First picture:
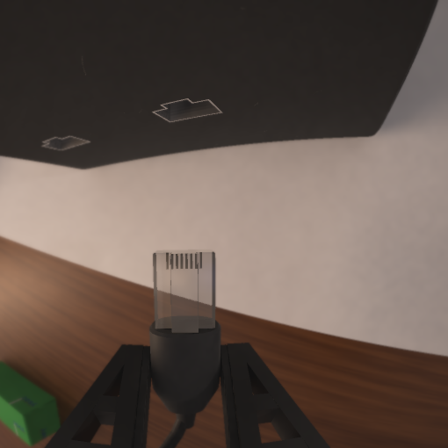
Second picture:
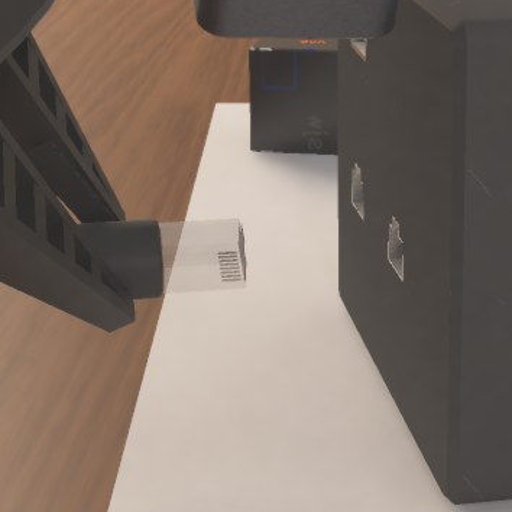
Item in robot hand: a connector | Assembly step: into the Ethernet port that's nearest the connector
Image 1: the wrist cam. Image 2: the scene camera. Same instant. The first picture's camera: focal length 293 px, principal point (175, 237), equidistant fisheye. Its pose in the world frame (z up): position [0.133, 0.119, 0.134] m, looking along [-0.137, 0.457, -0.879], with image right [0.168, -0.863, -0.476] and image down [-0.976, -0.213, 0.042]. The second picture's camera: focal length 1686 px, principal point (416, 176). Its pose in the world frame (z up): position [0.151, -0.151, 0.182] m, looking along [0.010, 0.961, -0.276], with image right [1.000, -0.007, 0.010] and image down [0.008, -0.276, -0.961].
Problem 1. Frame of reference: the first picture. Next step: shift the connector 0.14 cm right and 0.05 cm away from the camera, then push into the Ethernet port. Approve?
No. Turn the connector 27 degrees counterclockwise, as seen from its back end. Then make that move, and push it straight in.
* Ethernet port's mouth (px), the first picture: (187, 111)
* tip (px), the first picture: (184, 251)
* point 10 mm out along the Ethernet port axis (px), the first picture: (189, 157)
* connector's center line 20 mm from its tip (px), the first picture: (185, 346)
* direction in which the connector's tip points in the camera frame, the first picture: [-0.02, -1.00, -0.04]
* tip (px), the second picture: (242, 253)
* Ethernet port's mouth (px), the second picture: (395, 251)
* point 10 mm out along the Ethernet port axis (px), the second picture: (343, 254)
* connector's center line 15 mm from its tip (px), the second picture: (159, 258)
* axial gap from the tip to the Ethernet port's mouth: 2.86 cm
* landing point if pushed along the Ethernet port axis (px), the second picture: (394, 243)
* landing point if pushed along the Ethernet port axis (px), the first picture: (180, 110)
